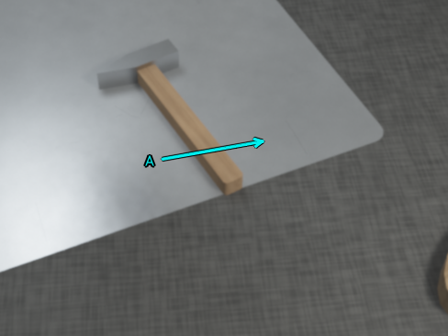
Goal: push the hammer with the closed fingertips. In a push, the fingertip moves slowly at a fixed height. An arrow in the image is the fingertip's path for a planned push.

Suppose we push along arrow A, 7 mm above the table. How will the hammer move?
It slides, and turns counterclockwise by about 25° (seen from above).
